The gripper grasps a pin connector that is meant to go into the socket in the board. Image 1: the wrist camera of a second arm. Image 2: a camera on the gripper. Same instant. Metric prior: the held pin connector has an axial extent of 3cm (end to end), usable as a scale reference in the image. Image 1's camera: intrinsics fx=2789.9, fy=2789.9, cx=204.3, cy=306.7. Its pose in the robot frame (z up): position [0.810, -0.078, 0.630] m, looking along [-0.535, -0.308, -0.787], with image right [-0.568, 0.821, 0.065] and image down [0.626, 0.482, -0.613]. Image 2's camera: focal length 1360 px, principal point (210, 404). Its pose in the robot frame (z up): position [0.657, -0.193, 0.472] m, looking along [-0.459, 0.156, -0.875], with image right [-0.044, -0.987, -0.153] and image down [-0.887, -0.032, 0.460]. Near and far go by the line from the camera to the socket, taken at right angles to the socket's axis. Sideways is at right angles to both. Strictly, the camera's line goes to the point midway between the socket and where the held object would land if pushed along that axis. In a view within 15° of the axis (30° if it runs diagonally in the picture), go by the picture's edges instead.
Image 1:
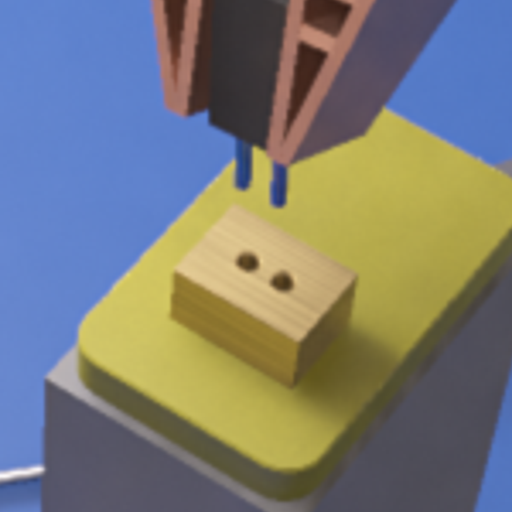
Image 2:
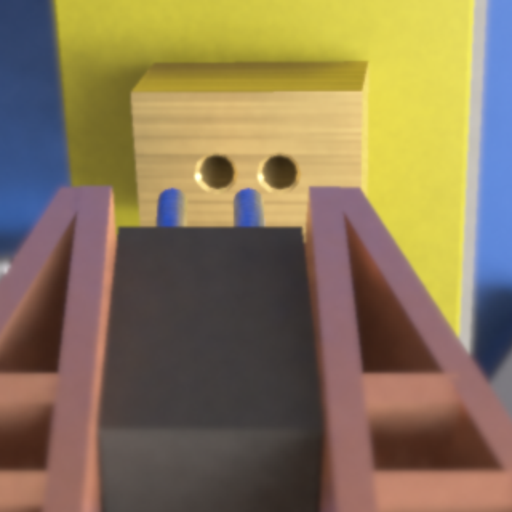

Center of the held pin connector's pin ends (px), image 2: (210, 201)
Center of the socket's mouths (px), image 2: (247, 173)
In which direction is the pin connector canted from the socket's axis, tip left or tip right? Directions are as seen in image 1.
Right
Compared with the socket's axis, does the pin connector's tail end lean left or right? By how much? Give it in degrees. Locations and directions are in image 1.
3° left
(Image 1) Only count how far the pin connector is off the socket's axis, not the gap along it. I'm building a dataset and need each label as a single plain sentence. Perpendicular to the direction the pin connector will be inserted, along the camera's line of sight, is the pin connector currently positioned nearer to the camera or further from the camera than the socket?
It is positioned nearer to the camera.
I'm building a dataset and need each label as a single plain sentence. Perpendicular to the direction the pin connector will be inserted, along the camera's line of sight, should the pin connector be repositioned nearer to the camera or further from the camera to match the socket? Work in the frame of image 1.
It should be repositioned further from the camera.
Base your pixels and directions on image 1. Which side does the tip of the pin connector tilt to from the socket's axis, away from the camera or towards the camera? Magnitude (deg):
12° towards
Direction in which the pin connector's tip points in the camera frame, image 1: [-0.03, 0.76, 0.65]
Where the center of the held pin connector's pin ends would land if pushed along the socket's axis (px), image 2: (245, 124)
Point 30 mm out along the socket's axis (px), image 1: (288, 105)
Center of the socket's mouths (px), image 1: (266, 271)
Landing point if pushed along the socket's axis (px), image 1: (248, 291)
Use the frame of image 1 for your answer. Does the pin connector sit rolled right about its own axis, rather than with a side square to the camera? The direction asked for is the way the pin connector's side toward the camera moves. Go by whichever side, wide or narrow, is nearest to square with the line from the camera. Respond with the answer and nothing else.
No
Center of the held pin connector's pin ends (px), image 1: (260, 193)
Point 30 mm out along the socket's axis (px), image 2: (184, 327)
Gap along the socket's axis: 18 mm
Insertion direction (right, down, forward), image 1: [-0.06, 0.61, 0.79]
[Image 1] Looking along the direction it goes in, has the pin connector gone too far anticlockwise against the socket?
No
